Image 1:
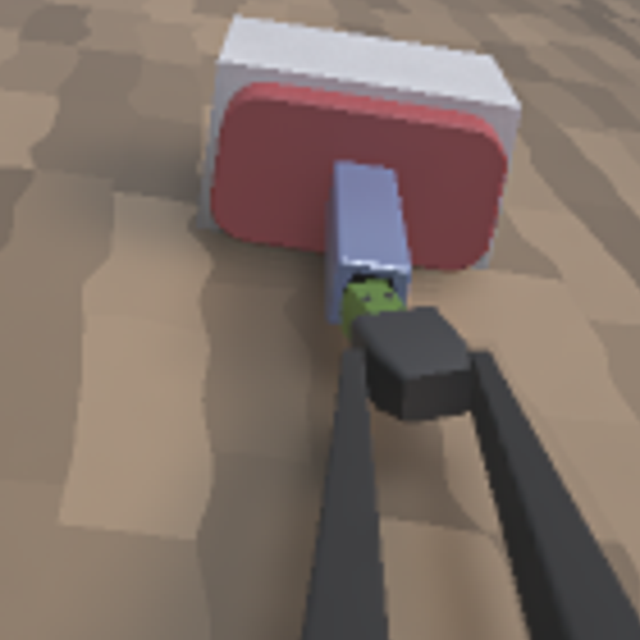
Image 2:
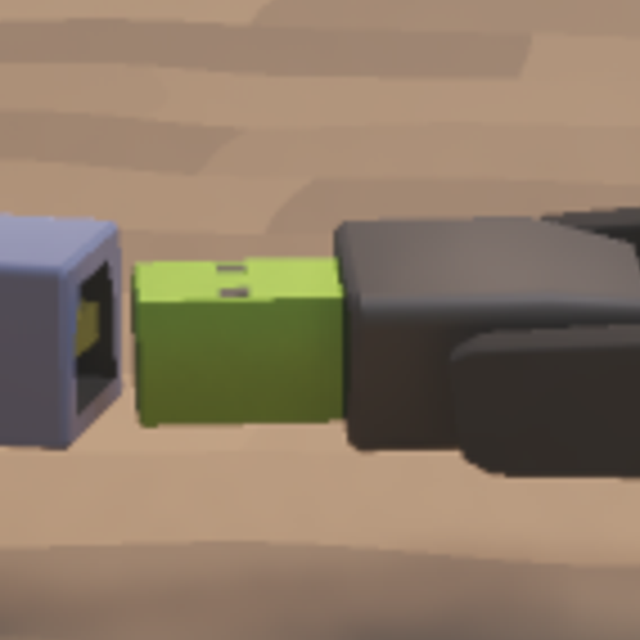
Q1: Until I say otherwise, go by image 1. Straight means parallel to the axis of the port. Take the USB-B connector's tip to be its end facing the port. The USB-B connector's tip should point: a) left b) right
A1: b
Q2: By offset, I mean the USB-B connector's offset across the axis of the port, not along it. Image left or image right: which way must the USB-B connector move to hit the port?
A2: Image right
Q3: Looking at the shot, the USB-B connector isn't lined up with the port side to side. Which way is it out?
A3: Left
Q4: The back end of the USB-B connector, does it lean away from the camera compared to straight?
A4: Yes
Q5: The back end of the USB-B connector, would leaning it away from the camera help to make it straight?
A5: No
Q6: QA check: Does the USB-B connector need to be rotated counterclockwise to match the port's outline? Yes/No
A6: No
